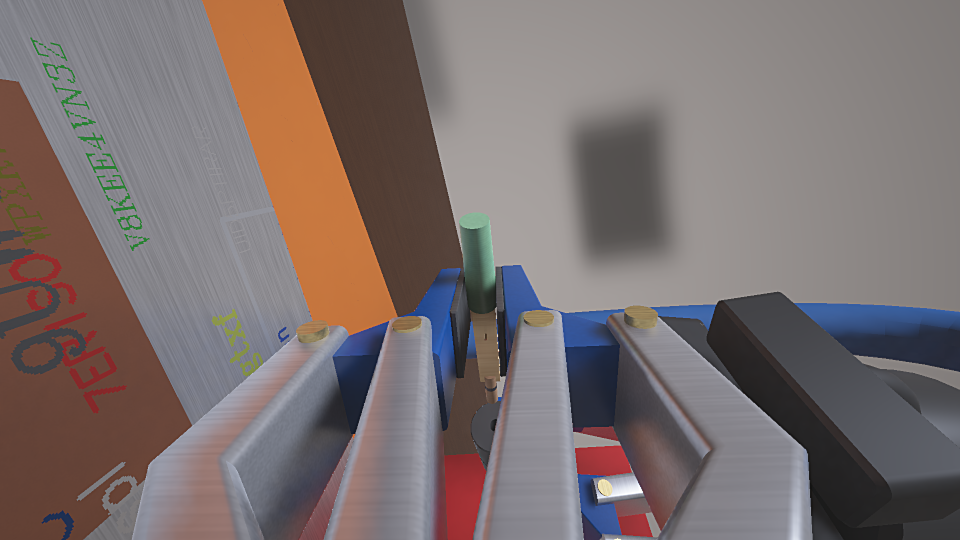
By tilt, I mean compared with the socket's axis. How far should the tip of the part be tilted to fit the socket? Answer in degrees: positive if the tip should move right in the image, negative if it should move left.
+5°
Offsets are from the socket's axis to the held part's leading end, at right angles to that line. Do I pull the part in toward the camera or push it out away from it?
Pull it in toward the camera, 5.2 mm.
